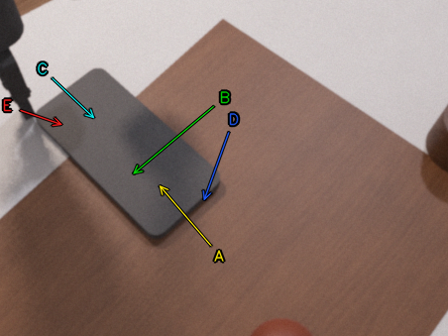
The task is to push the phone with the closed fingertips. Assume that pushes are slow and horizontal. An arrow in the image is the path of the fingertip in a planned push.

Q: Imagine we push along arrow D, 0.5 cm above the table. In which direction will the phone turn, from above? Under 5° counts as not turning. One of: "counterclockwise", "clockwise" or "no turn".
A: clockwise
